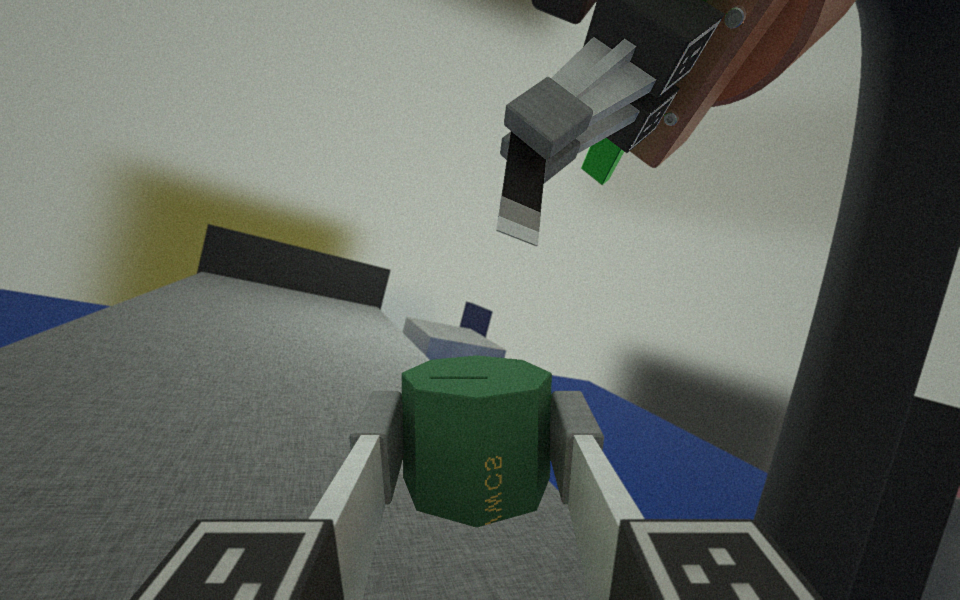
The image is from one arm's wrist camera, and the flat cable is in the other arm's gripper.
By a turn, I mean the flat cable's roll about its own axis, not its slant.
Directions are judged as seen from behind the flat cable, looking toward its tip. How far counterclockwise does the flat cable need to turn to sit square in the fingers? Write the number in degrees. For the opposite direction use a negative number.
-24
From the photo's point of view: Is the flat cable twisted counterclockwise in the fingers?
No
